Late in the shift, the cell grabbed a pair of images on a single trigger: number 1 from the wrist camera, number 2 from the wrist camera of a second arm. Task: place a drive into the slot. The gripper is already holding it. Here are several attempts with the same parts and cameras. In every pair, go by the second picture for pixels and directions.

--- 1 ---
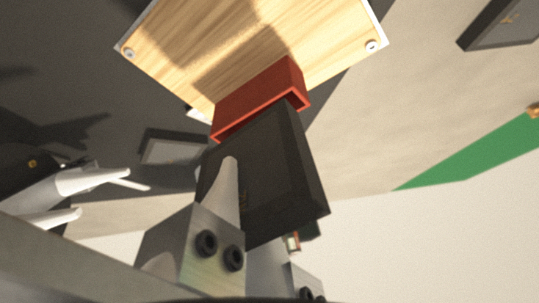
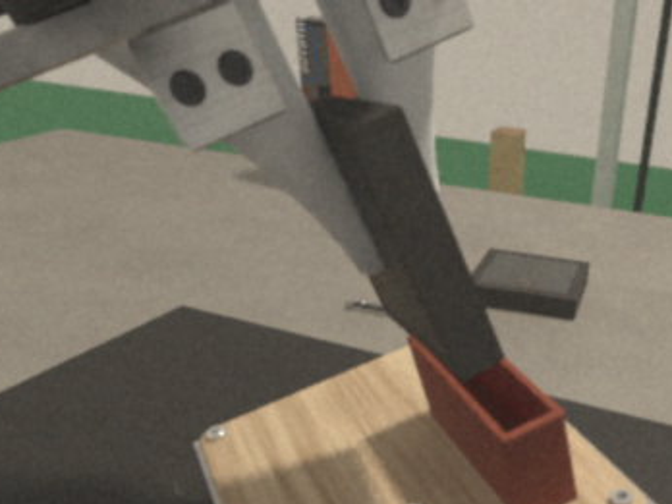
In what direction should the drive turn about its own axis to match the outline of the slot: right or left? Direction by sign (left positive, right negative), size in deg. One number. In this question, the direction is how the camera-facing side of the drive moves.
0
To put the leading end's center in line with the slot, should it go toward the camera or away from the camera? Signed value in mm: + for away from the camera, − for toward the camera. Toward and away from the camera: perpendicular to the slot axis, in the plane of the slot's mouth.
2.0
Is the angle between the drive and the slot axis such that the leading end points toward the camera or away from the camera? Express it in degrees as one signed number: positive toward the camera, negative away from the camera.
6
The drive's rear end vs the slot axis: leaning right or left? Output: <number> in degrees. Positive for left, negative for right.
9
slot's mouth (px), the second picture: (477,369)

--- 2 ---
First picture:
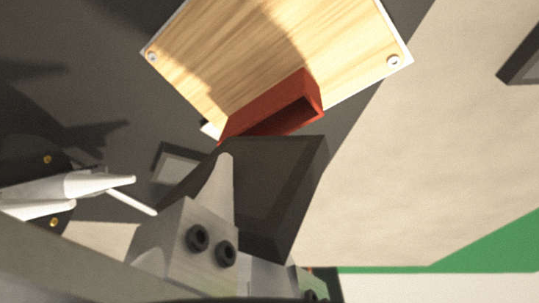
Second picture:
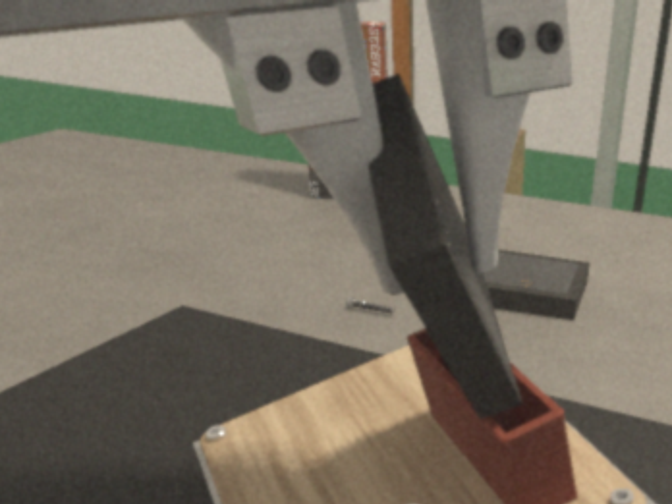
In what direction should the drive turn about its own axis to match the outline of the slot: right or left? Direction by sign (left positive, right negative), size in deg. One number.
-19
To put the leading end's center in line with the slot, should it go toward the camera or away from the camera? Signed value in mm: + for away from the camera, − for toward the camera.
-3.8
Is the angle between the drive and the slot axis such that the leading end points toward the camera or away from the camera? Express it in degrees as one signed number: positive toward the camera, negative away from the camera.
-18
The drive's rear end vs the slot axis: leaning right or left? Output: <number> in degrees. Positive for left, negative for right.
9
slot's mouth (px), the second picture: (477,369)

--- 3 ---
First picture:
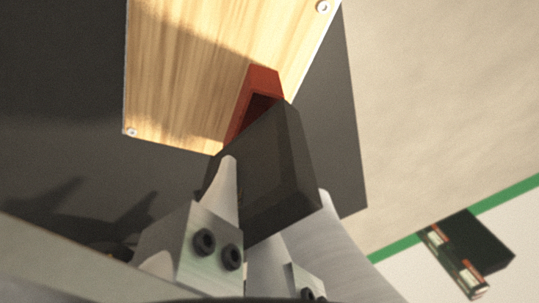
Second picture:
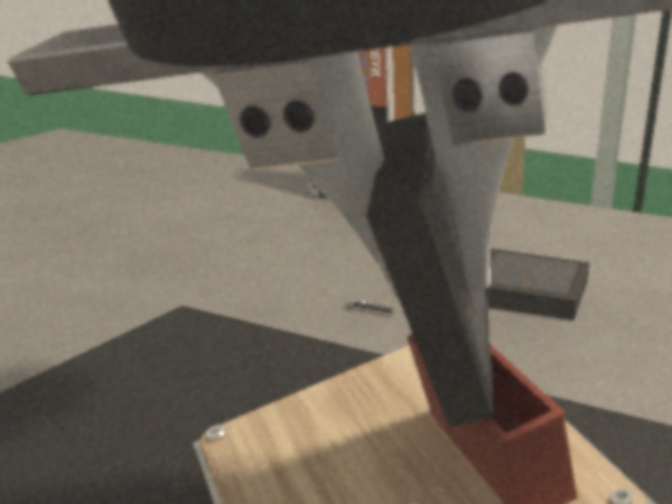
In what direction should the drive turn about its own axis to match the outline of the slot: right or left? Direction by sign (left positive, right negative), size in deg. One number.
-26
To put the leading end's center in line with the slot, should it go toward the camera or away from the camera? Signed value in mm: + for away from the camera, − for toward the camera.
-3.2
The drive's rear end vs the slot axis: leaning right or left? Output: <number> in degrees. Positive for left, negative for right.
4
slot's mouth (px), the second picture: (477,369)
